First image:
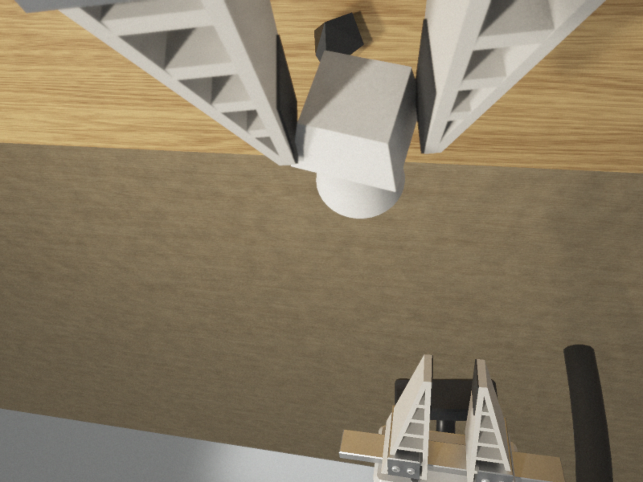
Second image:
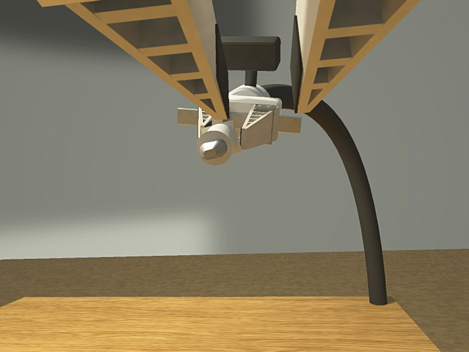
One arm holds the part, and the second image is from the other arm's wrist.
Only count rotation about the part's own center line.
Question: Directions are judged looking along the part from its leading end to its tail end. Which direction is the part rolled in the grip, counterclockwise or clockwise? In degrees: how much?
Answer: Counterclockwise, 20°

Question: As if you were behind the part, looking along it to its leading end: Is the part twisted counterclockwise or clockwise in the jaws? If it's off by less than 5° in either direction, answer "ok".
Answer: Clockwise
